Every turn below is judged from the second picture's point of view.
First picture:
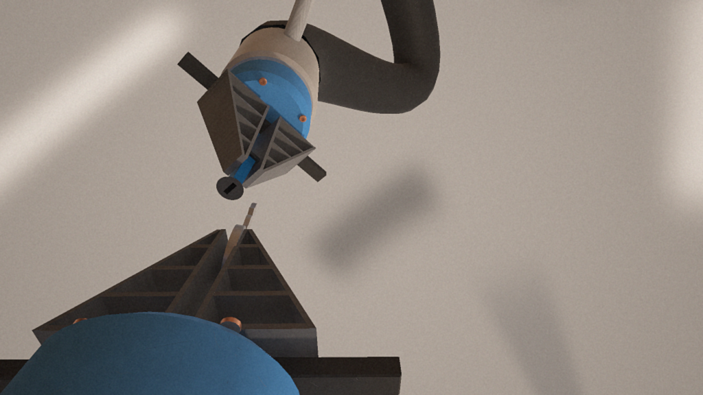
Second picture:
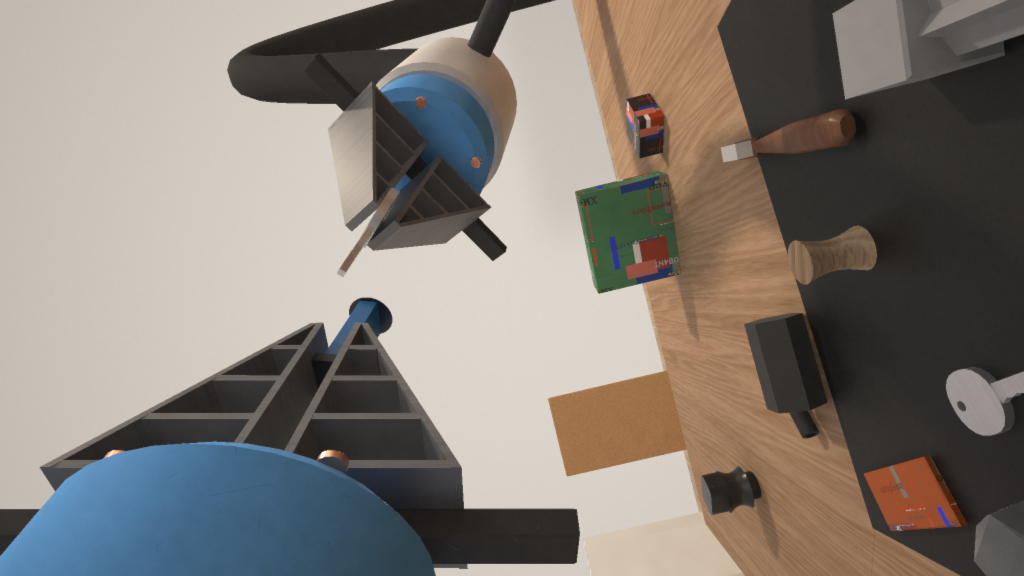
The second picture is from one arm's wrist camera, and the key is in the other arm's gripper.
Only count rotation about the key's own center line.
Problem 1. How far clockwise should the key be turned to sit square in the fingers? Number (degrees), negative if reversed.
15
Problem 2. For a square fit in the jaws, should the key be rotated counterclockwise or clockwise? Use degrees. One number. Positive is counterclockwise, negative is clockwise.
-15
